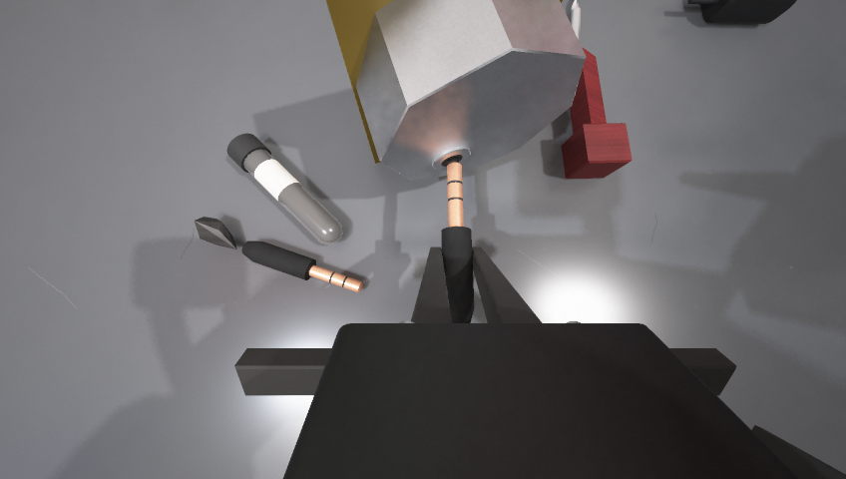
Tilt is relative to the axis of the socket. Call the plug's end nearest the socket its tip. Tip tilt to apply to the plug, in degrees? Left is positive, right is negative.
+16°

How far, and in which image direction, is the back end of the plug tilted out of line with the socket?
16° to the left

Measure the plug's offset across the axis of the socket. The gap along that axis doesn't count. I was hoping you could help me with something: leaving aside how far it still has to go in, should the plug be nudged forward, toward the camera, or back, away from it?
forward

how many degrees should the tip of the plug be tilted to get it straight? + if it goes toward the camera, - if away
+9°
